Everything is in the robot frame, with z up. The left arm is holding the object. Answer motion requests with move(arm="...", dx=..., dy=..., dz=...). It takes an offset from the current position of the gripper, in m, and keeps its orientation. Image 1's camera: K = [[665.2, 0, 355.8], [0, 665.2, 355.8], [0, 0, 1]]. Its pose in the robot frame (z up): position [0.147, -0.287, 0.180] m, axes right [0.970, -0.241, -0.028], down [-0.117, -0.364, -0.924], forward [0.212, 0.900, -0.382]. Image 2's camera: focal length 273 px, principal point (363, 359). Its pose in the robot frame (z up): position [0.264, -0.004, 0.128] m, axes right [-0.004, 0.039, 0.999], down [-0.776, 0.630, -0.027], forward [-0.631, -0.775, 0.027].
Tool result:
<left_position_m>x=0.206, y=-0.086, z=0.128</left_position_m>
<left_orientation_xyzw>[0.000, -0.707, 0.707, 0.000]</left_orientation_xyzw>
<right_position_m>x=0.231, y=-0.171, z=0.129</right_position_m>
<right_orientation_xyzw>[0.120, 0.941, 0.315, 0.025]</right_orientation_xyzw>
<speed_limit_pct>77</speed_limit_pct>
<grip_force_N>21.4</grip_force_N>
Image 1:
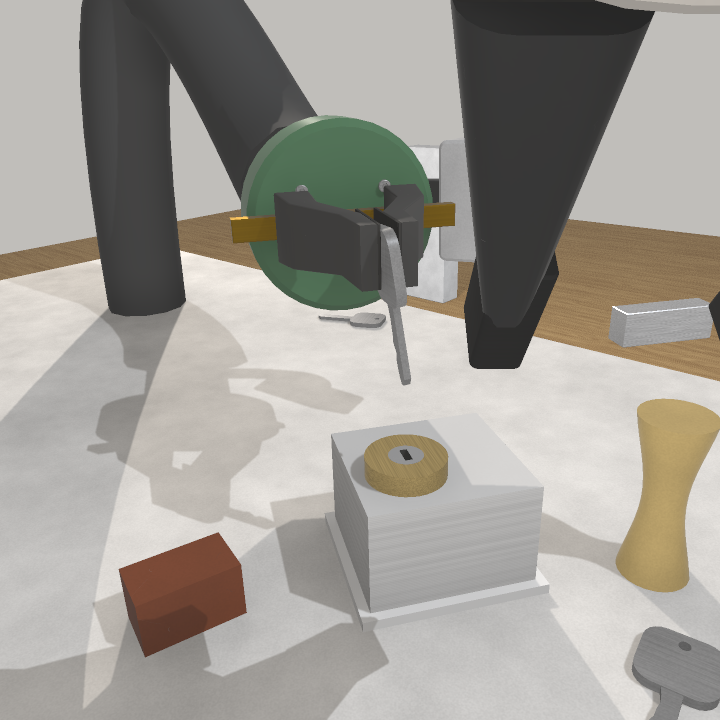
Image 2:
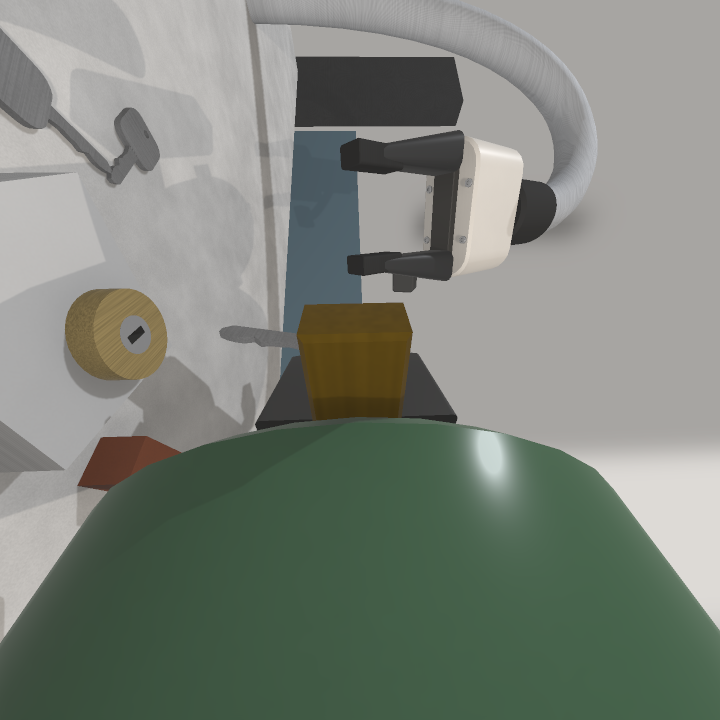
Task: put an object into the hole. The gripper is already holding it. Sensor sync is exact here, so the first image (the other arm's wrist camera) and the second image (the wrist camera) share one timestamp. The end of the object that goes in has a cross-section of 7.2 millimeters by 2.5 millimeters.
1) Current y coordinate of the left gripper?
-0.086 m
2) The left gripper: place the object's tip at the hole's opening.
move(arm="left", dx=0.000, dy=0.000, dz=-0.029)
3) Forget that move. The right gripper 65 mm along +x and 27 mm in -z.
move(arm="right", dx=0.065, dy=0.000, dz=-0.027)
